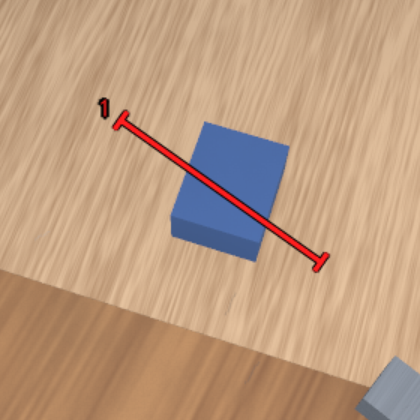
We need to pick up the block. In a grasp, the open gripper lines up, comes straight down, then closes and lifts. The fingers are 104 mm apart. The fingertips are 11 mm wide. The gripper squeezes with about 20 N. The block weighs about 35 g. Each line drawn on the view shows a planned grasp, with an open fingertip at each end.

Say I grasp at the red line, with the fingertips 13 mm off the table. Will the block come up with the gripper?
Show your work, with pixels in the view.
Open fingertips: (120, 120) and (320, 262)
Way in: clear.
The fingers overlap it by 10 mm from their tips.
Width at the pads: 40 mm
Once gripped, the pads press on it about 15° from head-on.
Weight: about 35 g
Center of mass: (229, 191), 3 mm horizontally from the middle of where it's gripped
The pads can hold that.
Answer: Yes.
